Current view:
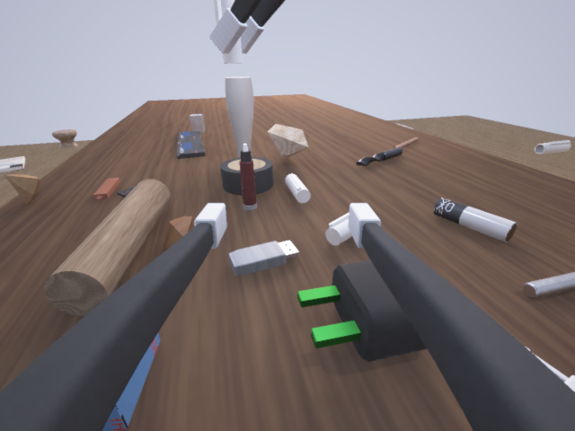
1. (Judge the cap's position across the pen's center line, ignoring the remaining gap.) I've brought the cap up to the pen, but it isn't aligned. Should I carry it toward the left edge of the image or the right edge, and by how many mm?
The right edge, 4 mm
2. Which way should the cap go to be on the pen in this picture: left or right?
right
